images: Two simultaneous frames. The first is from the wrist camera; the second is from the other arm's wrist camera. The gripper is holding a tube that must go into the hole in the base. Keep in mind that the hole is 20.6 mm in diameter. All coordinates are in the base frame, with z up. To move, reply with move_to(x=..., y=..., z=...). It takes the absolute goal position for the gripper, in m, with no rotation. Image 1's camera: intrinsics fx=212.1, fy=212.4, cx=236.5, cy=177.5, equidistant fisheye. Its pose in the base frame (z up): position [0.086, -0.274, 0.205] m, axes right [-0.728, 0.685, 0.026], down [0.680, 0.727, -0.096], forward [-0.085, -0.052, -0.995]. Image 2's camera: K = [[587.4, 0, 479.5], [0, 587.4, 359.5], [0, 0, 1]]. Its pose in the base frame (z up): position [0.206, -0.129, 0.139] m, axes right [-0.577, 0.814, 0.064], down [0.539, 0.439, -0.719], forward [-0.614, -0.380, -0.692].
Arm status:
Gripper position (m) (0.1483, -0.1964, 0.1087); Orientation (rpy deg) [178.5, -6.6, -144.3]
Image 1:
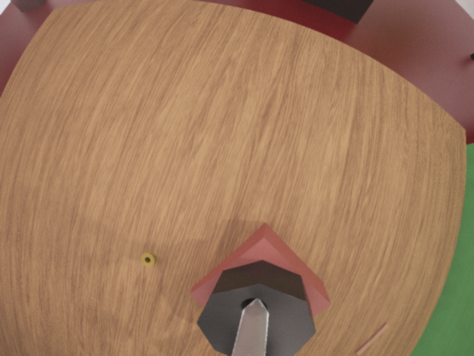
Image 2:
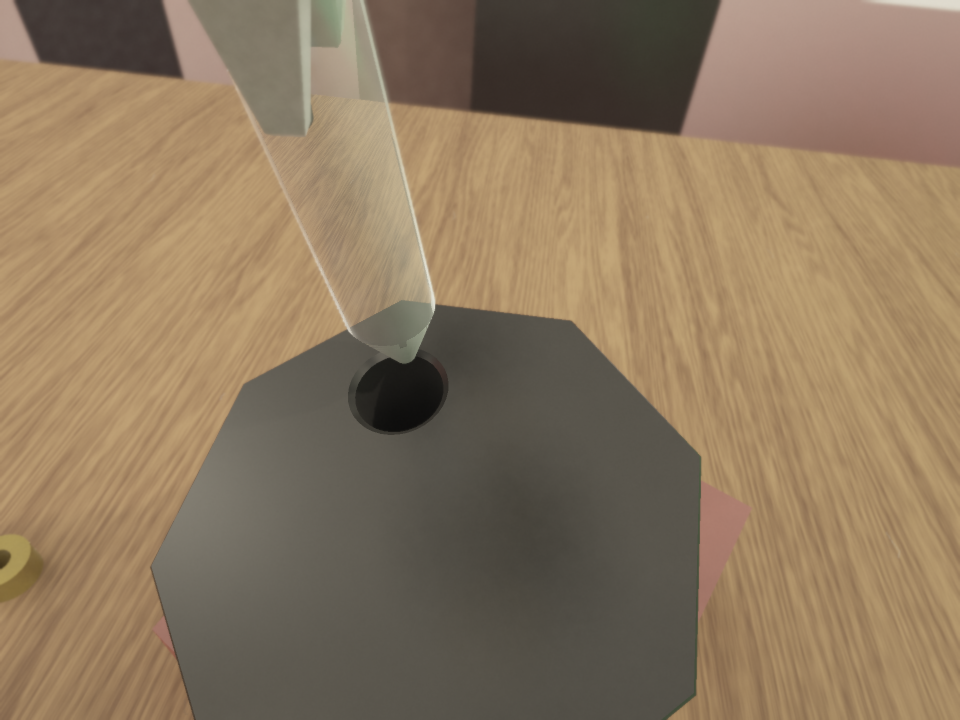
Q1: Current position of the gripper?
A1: (0.1483, -0.1964, 0.1087)
